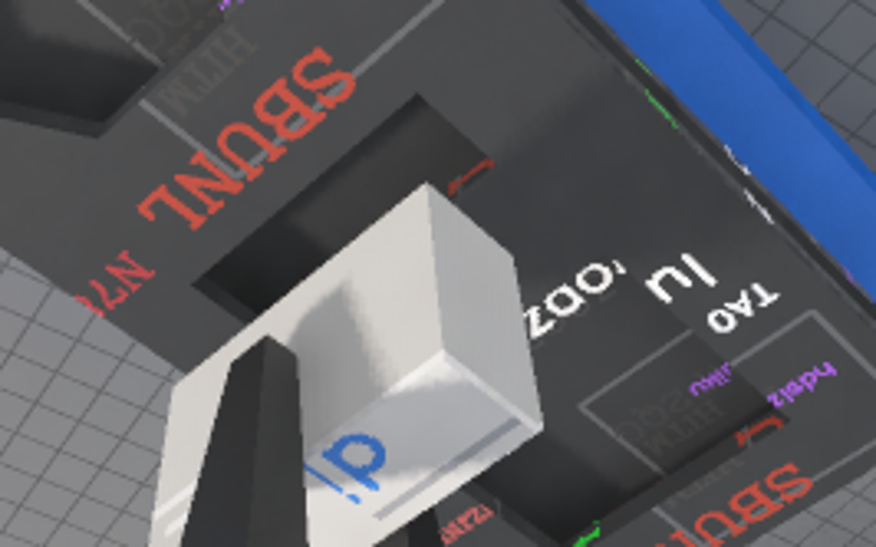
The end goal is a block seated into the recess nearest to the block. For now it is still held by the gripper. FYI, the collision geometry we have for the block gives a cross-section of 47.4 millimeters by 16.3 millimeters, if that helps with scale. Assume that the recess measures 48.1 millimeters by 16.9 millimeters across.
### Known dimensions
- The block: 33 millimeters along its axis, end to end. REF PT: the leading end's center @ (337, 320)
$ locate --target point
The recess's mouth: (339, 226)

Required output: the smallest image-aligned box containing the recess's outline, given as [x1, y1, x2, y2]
[190, 92, 496, 343]

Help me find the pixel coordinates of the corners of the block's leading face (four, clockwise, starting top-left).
(180, 383), (425, 184), (505, 253), (260, 439)

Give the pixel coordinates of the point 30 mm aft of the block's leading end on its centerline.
(337, 488)

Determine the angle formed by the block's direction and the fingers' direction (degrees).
0°

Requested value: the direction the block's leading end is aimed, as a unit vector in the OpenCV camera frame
[-0.04, -0.56, 0.82]

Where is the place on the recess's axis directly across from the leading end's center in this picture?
(339, 336)

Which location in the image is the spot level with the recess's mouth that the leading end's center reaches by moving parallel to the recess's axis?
(338, 210)

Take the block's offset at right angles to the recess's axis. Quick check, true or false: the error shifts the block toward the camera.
True

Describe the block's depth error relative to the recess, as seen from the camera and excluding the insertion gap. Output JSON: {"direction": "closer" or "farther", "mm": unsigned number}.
{"direction": "closer", "mm": 3}
